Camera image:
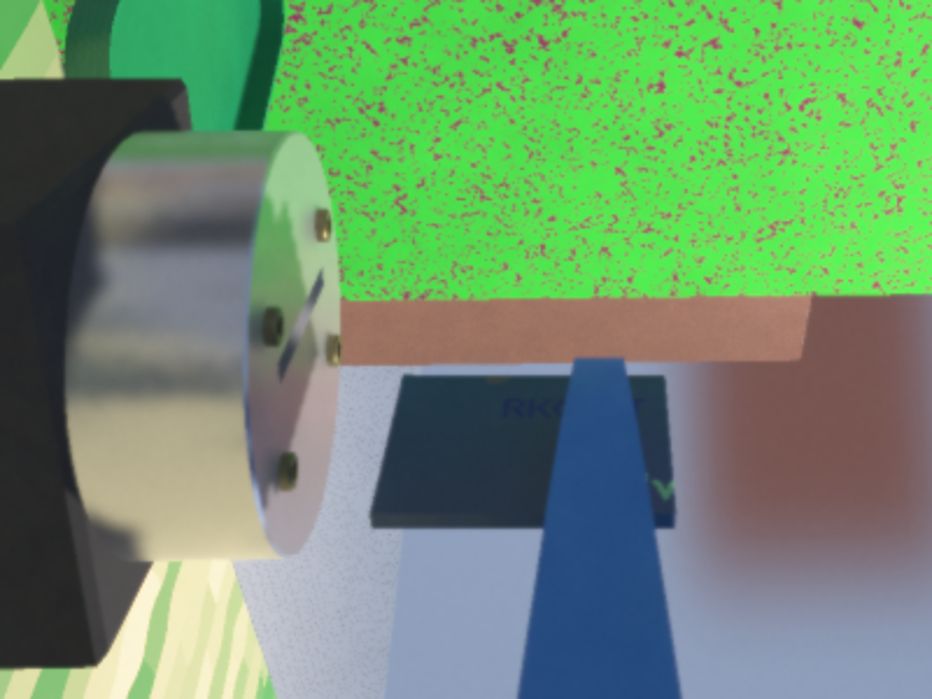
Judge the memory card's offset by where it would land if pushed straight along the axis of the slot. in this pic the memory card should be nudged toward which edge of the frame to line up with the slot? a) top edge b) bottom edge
a

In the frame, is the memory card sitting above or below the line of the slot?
Below

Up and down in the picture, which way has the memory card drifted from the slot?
Down

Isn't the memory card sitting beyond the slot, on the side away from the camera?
Yes
